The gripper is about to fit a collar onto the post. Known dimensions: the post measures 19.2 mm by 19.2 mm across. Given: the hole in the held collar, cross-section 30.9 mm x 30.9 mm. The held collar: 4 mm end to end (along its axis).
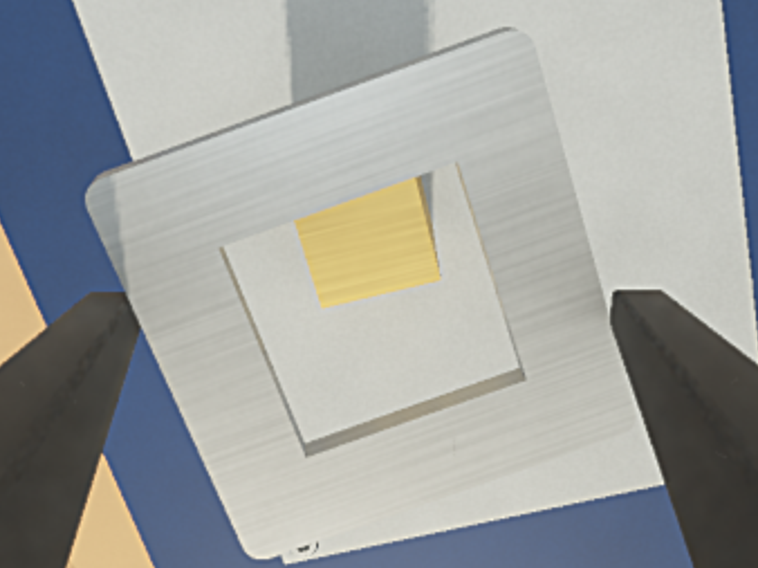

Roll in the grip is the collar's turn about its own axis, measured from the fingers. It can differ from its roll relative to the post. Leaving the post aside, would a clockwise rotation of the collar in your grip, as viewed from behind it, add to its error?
No
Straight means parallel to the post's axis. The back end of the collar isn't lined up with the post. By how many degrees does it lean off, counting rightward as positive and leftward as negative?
+5°
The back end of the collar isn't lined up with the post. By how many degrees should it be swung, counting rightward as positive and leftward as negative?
-5°
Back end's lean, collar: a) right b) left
a
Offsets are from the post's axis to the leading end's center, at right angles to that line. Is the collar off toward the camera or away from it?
toward
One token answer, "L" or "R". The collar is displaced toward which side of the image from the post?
R
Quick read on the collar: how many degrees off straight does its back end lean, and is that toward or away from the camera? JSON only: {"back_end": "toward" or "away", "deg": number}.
{"back_end": "toward", "deg": 6}
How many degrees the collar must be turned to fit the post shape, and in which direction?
4° clockwise
